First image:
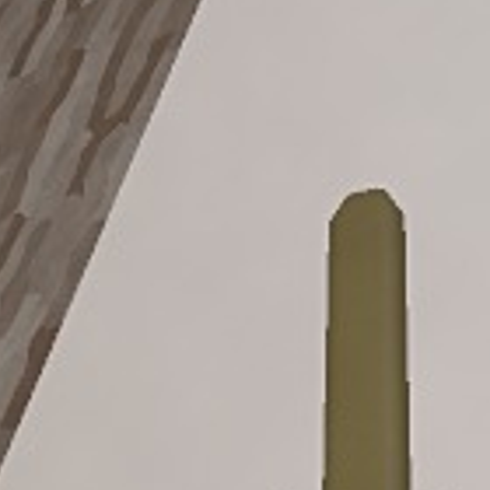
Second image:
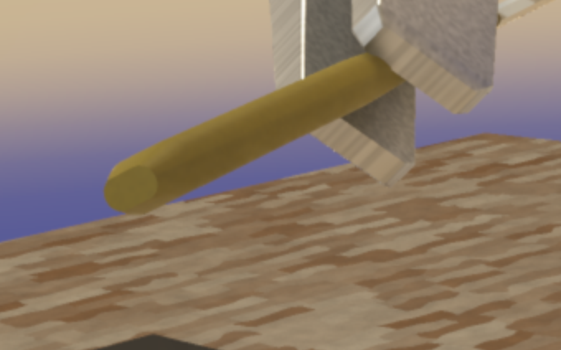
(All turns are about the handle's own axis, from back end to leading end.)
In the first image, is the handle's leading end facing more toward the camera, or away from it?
away

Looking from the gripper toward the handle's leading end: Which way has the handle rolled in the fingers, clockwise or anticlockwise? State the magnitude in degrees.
18° anticlockwise
